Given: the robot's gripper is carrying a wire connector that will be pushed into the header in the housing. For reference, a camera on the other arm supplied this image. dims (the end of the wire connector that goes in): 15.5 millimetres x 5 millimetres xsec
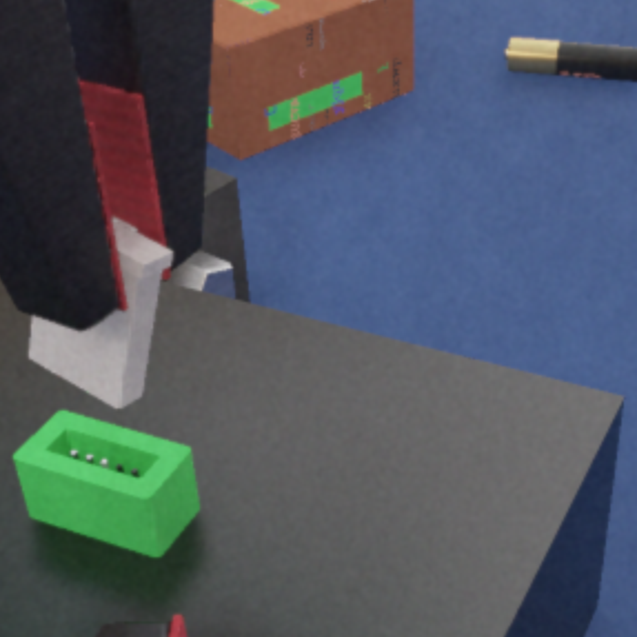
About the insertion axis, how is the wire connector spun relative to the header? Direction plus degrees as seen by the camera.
CW 6°
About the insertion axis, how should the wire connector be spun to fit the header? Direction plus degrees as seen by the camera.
CCW 6°
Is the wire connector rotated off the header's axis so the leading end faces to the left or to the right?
left
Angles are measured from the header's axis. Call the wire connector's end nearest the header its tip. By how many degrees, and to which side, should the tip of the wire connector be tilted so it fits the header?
16° to the right
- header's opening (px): (102, 453)
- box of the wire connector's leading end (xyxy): [26, 345, 143, 411]
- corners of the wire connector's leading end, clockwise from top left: (26, 358), (53, 345), (143, 397), (118, 411)
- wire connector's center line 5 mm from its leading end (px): (89, 346)
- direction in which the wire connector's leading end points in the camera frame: [-0.26, 0.78, 0.57]
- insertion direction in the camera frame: [-0.01, 0.75, 0.66]
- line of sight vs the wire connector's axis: 56°
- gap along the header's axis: 0.0131 m
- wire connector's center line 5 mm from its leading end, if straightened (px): (78, 347)
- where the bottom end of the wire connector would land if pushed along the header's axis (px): (101, 452)
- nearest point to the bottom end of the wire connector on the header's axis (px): (85, 378)
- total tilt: 16°
